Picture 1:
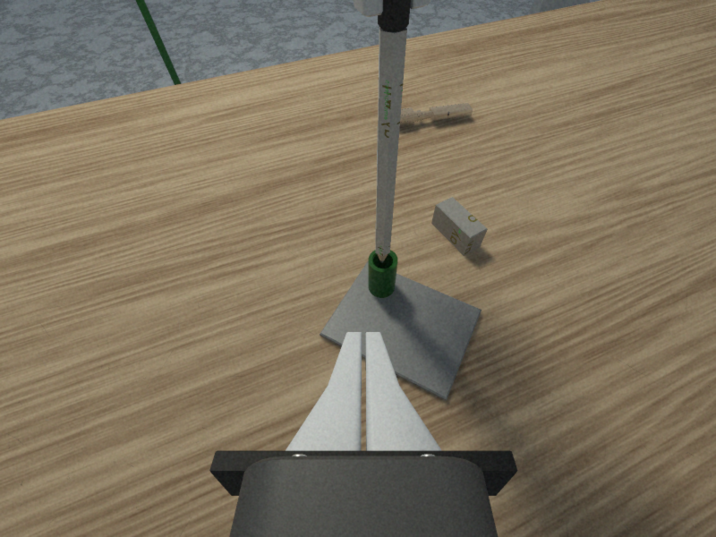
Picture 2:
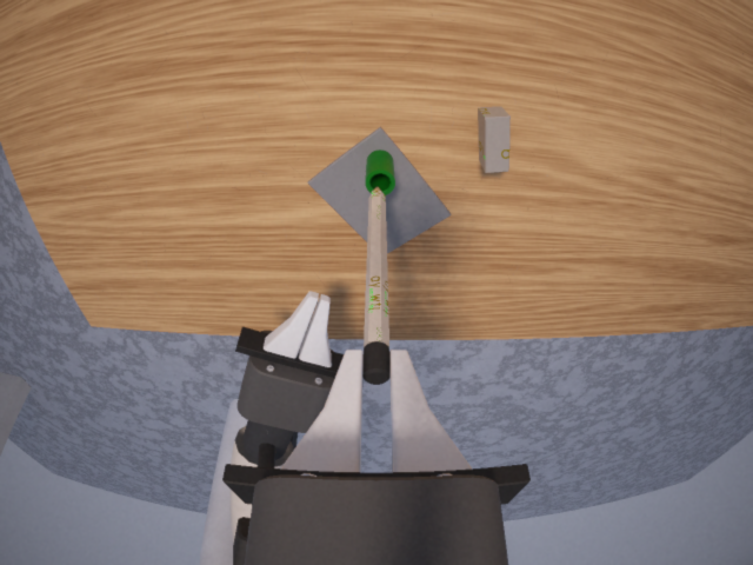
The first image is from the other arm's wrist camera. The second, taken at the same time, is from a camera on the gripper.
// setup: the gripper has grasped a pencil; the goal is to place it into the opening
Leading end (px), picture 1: (382, 262)
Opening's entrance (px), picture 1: (383, 259)
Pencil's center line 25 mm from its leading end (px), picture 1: (383, 235)
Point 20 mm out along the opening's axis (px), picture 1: (384, 239)
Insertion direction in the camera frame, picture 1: [0.01, 0.56, 0.83]
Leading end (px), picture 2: (377, 187)
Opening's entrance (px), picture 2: (380, 183)
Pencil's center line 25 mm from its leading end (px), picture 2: (377, 207)
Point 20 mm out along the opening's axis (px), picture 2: (380, 199)
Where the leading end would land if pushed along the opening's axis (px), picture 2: (377, 186)
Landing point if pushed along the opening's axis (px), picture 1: (381, 263)

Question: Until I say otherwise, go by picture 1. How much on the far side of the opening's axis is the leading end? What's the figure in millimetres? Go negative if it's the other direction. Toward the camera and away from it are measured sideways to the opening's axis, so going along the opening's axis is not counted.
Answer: -2.8

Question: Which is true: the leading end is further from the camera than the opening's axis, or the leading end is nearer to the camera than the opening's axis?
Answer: Nearer
